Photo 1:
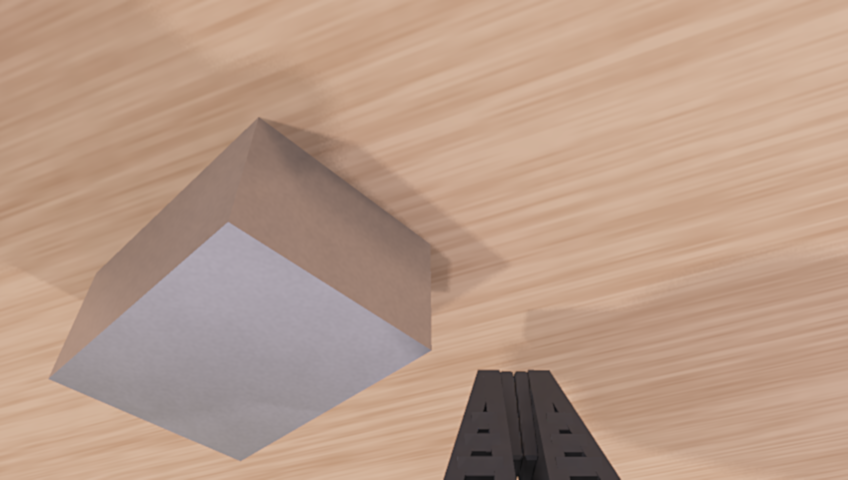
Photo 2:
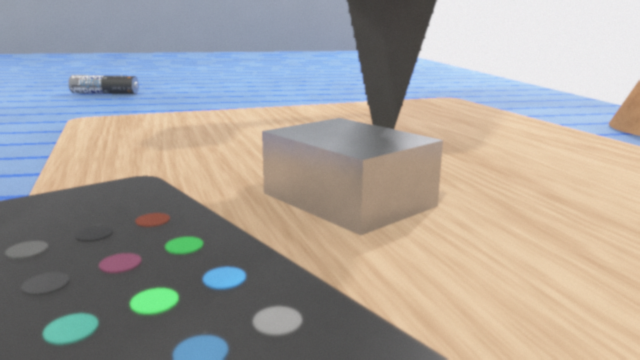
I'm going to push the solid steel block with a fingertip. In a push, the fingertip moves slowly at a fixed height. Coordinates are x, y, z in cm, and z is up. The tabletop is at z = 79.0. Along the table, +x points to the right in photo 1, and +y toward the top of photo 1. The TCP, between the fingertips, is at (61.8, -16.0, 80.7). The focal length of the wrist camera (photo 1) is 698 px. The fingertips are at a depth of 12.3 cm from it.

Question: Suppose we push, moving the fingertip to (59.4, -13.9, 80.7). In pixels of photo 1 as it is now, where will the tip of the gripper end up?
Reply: (368, 307)

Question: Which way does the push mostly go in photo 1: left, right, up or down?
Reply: left

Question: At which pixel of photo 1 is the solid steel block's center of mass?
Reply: (248, 308)

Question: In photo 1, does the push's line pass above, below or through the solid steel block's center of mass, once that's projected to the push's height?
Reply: Above it

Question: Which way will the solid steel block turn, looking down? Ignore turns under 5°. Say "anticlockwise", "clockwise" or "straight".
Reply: anticlockwise

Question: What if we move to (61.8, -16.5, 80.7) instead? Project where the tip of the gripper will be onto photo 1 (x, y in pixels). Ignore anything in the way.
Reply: (508, 399)
